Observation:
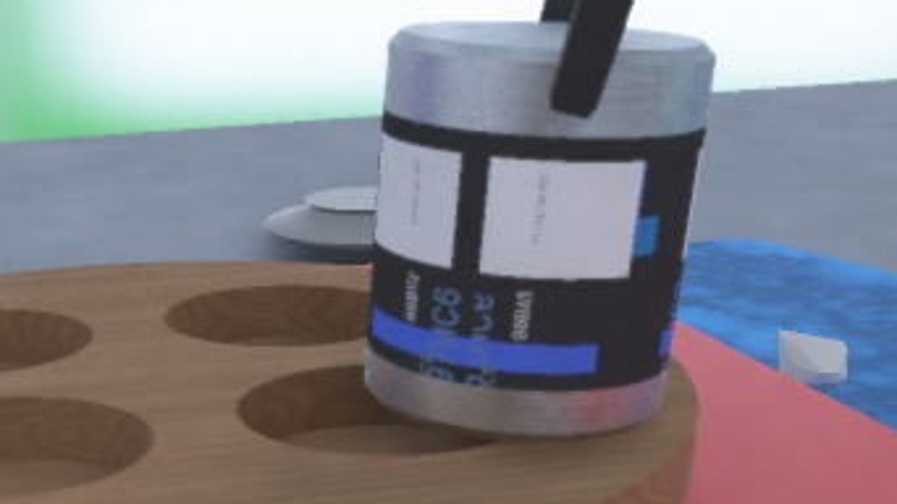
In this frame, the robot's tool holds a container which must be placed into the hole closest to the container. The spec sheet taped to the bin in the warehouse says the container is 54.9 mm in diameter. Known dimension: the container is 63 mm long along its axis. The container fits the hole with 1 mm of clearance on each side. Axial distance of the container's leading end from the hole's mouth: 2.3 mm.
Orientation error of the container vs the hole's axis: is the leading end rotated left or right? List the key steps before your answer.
Leading end at [509, 396]
50 mm back along its center line: [541, 117]
If it were straight, that would be at [526, 117]
The difference has a component of 15.4 px right
At about 5.87 px/mm, that's 15.4 / 5.87 = 2.6 mm
Its upper end leans asin(2.6 / 50) = 3° that way, so its leading end points left
Answer: left
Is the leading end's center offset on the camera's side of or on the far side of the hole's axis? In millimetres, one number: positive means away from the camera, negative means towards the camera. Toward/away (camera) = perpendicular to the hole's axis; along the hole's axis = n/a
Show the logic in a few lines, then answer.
Leading end at [509, 396], hole at [385, 406]
Gap along the axis ≈ 2.3 mm
Pushed straight in, it lands at [509, 408]
Its miss has a component of 0.0 px towards the camera
Scale that way ≈ 1.61 px/mm
Offset = 0.0 / 1.61 = 0.0 mm
Answer: 0.0
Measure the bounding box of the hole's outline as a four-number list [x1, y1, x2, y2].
[237, 364, 536, 455]
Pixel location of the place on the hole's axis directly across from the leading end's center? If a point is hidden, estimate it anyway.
[385, 394]
